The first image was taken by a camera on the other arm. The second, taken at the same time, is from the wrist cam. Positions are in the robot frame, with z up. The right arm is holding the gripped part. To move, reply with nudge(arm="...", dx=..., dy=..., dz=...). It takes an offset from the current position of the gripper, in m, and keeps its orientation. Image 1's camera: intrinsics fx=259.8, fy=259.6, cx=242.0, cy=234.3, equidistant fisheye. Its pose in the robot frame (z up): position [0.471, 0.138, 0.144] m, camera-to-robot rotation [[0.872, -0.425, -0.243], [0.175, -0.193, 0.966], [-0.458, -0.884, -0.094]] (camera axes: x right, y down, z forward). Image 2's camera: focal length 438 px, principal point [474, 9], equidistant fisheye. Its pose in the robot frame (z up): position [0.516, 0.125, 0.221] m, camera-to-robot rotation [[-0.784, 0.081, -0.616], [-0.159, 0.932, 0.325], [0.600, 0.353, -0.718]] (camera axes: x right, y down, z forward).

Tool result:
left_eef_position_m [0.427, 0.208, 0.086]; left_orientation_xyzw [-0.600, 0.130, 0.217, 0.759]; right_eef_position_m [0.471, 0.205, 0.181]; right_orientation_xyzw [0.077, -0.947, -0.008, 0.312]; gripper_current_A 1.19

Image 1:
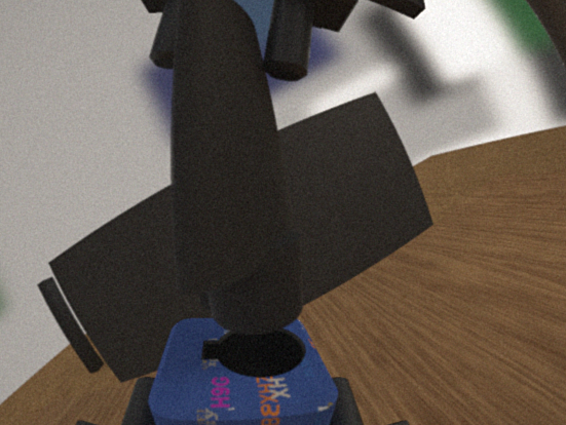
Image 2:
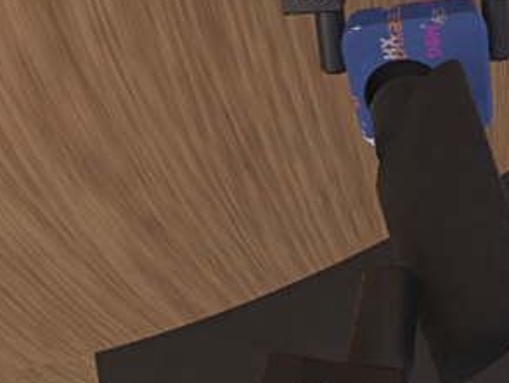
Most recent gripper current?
1.19 A
